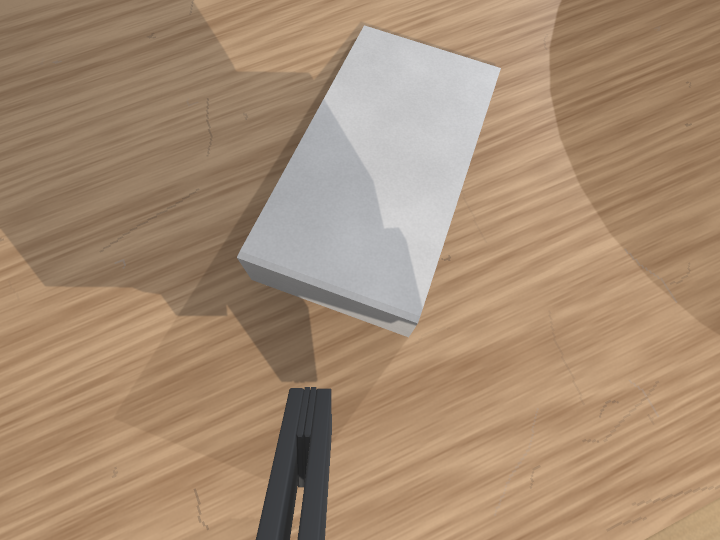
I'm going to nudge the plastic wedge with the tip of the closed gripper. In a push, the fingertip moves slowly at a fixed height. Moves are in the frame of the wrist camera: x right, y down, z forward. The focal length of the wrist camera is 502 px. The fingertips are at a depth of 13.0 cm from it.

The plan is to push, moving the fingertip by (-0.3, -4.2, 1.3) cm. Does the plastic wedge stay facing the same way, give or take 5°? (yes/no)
no

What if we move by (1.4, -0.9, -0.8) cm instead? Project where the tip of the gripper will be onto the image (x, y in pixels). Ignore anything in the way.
(364, 380)

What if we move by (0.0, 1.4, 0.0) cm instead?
(311, 463)
